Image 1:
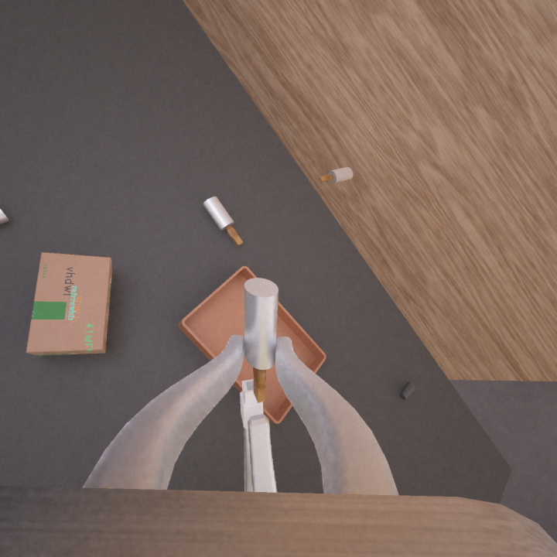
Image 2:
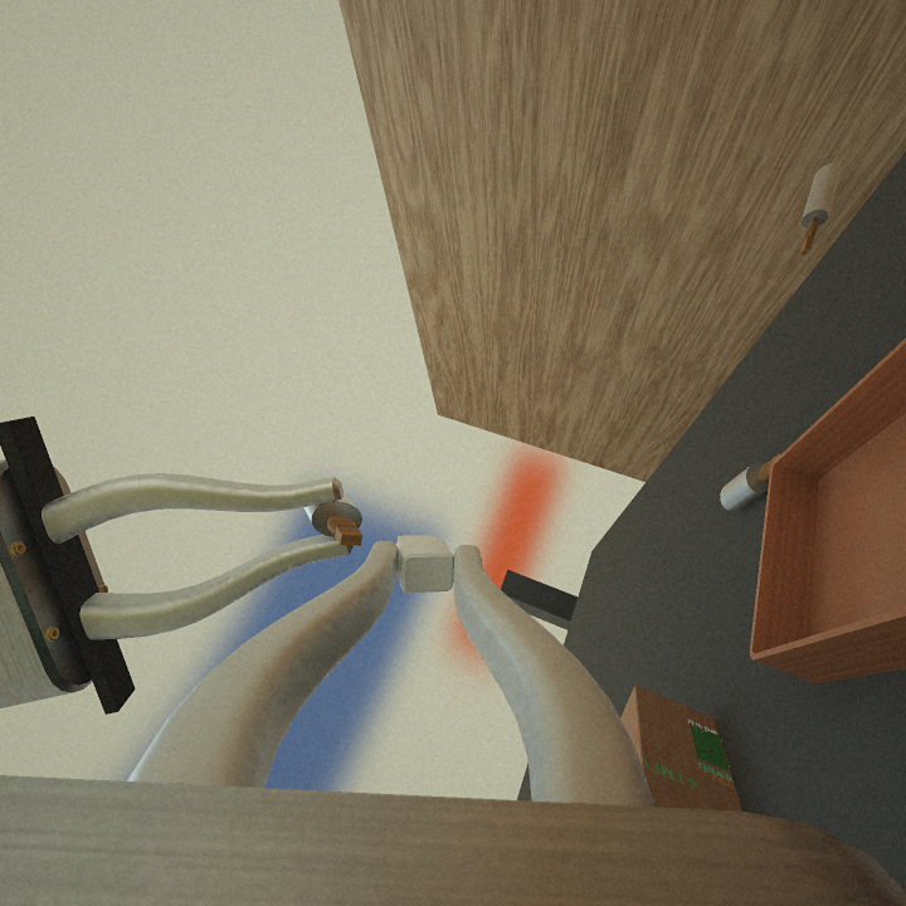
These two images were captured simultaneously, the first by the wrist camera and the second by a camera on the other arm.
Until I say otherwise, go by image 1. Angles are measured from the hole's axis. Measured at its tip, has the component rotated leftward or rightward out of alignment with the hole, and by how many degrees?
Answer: Leftward, 2°
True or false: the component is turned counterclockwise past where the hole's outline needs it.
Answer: True
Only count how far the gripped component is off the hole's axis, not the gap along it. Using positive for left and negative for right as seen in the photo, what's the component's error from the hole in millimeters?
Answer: -4.5 mm
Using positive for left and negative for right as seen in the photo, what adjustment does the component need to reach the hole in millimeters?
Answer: +4.5 mm
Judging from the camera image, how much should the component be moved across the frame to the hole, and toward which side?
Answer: 4.5 mm toward the left
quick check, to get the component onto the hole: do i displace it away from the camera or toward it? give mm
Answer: away from the camera, 20.8 mm
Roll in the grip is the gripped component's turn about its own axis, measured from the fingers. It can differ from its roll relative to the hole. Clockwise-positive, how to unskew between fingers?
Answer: +21°
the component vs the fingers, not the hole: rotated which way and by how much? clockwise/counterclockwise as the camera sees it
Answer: counterclockwise, 21°
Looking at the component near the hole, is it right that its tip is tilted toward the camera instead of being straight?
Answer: No
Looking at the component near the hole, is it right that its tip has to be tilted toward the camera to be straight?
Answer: Yes
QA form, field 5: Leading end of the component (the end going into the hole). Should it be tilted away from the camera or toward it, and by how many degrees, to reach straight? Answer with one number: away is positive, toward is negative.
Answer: -9°
